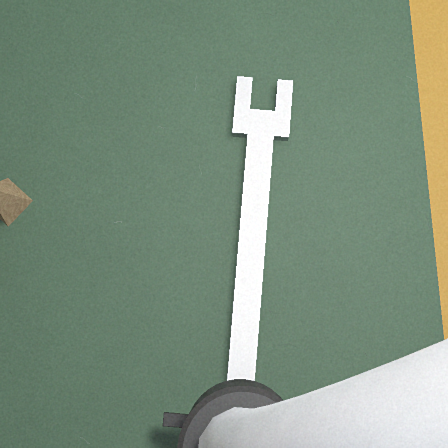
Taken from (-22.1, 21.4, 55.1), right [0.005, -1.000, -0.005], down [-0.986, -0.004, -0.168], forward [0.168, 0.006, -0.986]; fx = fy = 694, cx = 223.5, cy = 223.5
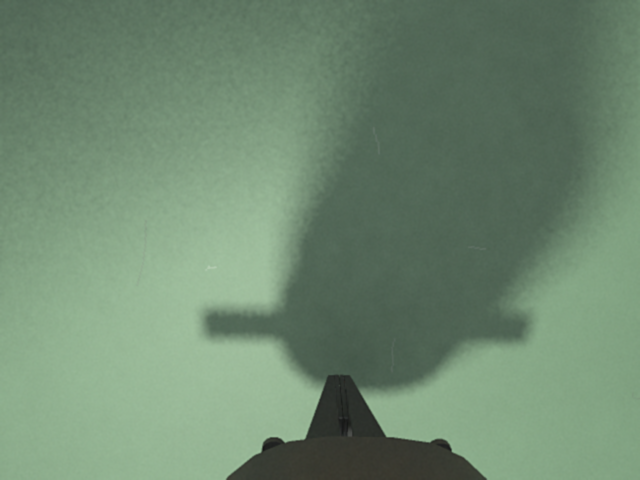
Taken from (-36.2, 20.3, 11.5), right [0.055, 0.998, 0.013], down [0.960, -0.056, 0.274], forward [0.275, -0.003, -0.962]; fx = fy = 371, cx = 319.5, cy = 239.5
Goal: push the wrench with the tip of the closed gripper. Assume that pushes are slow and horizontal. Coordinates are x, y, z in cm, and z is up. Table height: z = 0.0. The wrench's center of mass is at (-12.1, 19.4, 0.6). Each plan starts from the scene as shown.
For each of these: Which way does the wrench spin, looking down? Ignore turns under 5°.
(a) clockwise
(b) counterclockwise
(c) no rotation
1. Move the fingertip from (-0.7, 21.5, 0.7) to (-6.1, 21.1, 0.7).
c
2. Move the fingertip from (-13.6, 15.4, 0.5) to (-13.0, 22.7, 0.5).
a
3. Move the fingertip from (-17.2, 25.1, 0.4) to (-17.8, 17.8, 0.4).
b
